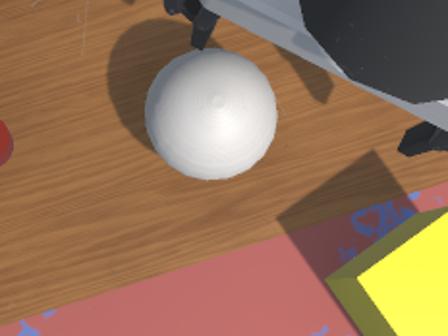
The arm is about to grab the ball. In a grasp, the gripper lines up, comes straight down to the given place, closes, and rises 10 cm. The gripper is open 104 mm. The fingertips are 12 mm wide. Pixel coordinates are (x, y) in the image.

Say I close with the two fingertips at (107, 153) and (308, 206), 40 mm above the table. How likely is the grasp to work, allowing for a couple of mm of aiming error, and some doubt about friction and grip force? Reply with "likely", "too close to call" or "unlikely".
unlikely
